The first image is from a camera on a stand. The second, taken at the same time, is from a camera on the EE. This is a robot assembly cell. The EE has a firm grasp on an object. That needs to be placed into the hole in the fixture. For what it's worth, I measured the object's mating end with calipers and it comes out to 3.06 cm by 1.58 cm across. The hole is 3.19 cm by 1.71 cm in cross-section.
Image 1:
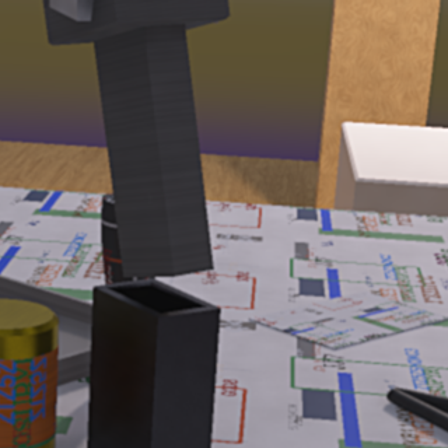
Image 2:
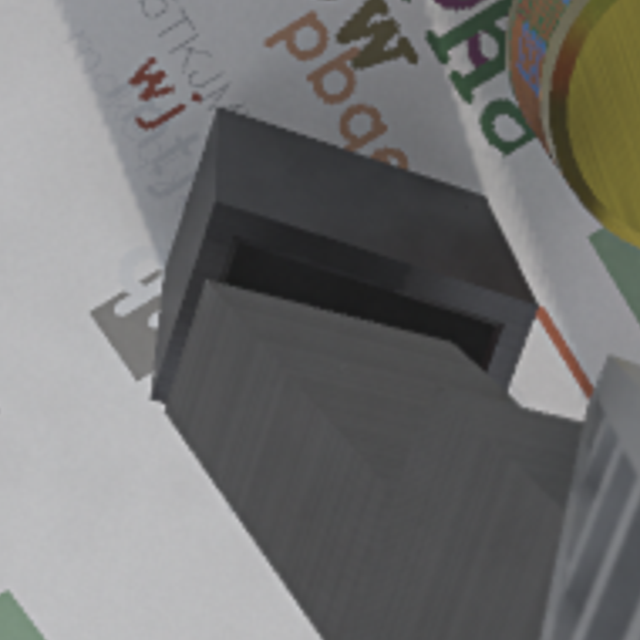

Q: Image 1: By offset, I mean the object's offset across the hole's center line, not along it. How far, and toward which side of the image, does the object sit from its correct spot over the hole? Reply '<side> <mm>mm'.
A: right 4mm

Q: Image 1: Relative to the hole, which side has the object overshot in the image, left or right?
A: Right

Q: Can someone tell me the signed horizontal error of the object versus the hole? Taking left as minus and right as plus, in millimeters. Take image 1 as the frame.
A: +4 mm

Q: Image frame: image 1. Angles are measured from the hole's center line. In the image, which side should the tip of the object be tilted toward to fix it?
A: Left

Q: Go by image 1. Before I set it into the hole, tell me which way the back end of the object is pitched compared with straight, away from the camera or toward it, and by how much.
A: Away from the camera by 11°

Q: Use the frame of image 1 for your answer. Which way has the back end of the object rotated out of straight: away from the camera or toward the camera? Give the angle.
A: Away from the camera, 11°

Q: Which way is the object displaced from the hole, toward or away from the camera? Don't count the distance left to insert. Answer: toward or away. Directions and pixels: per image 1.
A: toward
